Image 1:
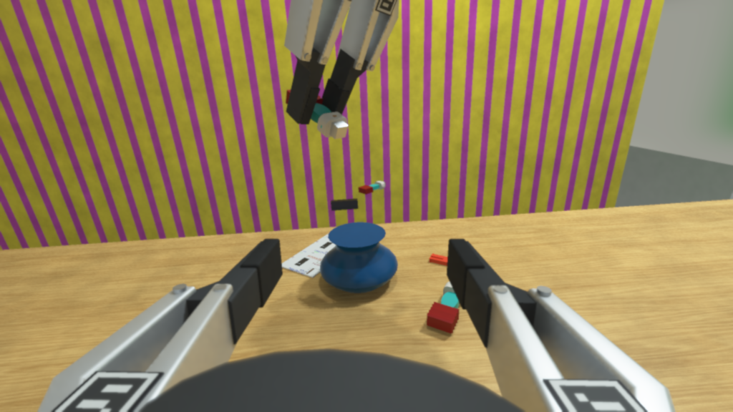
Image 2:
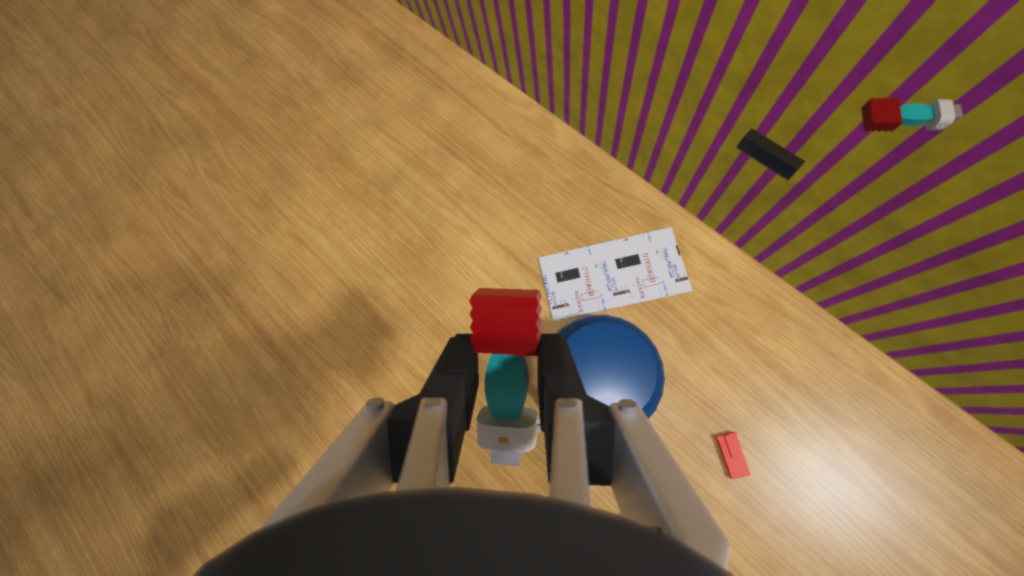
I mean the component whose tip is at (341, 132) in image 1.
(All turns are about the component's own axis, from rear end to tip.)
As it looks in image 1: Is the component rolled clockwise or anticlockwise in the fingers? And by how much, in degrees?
anticlockwise, 7.8°
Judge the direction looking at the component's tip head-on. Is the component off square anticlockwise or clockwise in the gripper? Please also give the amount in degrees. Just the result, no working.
anticlockwise, 7.8°
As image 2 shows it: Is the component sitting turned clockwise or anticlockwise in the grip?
clockwise
